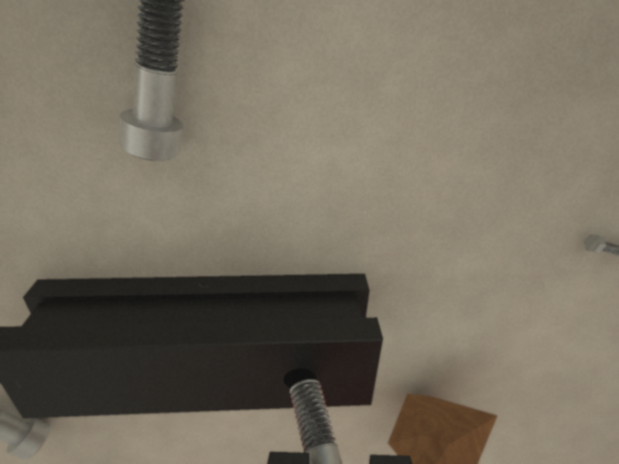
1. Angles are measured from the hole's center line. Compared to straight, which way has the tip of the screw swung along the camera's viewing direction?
Toward the camera
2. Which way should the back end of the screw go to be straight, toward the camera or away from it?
Toward the camera, by 13°.
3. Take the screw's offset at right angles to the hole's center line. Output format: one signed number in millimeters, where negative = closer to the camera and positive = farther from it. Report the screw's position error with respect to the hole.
-1
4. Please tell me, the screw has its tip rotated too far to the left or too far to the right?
Too far to the left.
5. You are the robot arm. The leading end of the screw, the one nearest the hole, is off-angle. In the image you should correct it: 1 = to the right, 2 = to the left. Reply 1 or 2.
1
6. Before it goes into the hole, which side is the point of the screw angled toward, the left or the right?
It's angled toward the left.
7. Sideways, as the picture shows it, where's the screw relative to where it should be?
Too far right
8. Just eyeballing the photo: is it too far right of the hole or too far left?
It's too far right.
